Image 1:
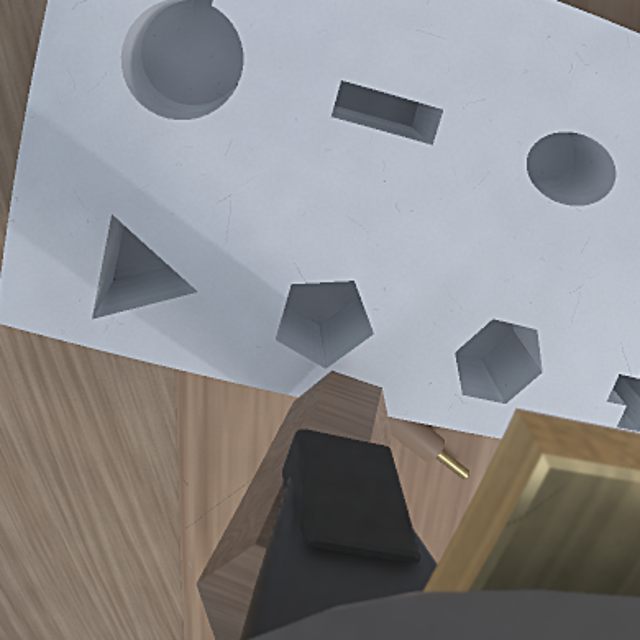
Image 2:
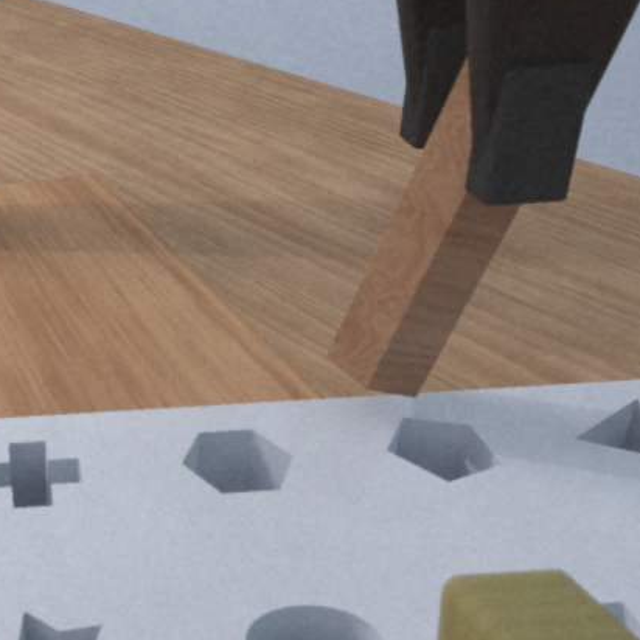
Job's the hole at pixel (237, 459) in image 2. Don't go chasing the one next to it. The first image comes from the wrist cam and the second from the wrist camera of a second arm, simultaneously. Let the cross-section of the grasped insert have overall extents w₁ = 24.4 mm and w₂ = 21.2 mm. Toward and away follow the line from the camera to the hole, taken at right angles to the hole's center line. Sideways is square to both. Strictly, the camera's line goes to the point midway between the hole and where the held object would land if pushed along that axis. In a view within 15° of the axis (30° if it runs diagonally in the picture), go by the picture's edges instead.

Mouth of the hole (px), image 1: [499, 362]
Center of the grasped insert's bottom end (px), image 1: [342, 418]
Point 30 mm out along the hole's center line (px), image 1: [537, 426]
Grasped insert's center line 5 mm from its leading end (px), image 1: [339, 427]
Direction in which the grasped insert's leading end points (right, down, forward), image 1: [0.22, -0.19, 0.96]
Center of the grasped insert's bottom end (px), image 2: [374, 365]
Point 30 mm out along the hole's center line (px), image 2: [247, 342]
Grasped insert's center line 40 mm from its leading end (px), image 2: [449, 216]
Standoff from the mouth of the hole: 10.3 mm
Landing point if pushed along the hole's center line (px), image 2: [368, 402]
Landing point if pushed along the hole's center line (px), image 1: [339, 397]
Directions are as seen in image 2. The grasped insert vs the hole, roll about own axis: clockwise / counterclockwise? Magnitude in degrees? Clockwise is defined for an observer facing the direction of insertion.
Clockwise, 1 degree
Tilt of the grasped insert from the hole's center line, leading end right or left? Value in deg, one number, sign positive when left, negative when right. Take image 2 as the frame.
15
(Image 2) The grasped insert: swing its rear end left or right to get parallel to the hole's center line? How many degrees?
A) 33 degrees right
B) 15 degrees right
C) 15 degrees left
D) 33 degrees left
C
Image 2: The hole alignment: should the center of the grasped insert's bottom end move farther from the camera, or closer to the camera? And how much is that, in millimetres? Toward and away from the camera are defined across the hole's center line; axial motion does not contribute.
Closer, 30.9 mm
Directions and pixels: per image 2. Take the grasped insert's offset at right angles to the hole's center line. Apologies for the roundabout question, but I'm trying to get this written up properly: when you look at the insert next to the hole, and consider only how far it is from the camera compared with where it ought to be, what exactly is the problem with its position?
It's too far from the camera
